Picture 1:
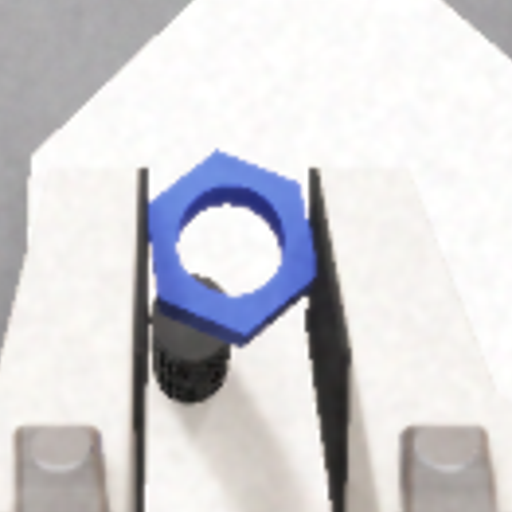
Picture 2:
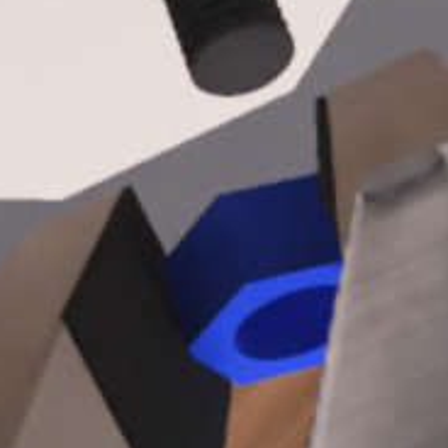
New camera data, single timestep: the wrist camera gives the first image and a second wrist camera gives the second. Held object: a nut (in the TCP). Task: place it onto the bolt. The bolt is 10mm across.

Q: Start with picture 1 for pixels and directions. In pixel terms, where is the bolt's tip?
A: x=192, y=317

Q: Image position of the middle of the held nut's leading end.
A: x=228, y=257

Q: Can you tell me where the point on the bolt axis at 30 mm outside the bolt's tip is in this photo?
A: x=195, y=256

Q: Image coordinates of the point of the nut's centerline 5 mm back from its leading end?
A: x=229, y=246

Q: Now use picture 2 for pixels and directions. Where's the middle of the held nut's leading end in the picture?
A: x=268, y=236

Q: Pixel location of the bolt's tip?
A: x=243, y=63

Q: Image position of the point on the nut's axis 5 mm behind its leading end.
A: x=285, y=286

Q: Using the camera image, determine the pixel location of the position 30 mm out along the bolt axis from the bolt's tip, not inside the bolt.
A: x=356, y=362

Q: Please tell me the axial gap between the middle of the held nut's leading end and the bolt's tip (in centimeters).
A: 1.50 cm

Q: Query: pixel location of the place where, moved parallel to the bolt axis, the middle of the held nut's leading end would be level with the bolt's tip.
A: x=219, y=99

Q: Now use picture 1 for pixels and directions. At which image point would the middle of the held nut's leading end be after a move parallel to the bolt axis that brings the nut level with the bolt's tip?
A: x=224, y=287

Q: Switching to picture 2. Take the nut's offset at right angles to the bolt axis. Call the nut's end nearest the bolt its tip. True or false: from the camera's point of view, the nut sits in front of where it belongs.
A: False

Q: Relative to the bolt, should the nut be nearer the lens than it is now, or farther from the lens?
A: Nearer

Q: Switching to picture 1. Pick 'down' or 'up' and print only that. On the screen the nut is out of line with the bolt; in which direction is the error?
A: up

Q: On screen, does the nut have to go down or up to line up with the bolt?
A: Down
